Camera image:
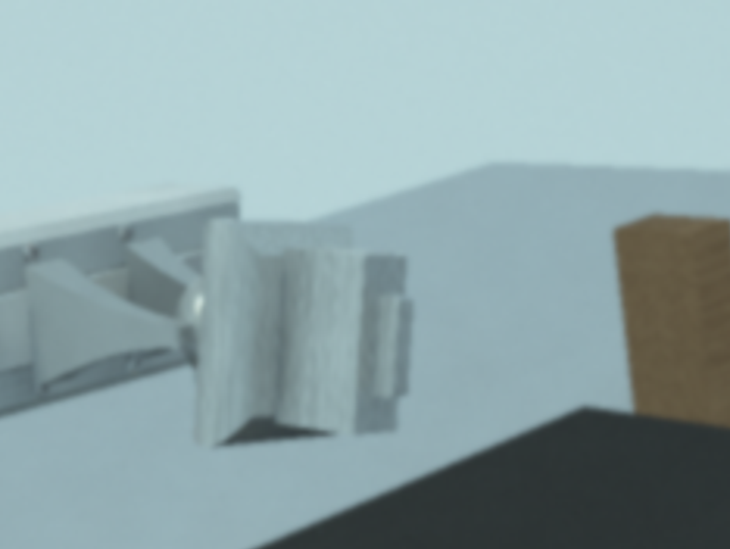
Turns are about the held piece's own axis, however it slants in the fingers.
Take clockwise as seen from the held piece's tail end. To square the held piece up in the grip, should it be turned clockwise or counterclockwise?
clockwise

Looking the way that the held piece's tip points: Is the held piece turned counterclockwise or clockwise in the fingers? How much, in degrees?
9° counterclockwise
